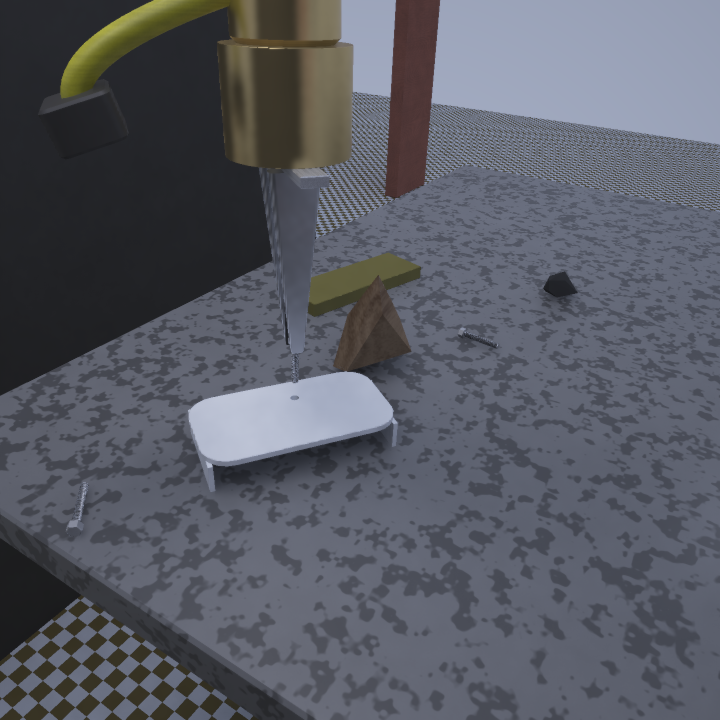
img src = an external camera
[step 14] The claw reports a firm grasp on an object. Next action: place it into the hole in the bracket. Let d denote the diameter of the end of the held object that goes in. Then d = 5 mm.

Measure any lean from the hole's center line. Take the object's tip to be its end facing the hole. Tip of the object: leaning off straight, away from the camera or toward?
Away
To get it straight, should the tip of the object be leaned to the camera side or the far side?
Lean it 7° to the camera side.
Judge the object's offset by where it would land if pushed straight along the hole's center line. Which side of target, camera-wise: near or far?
Far.
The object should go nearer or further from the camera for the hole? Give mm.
Nearer, 3.6 mm.
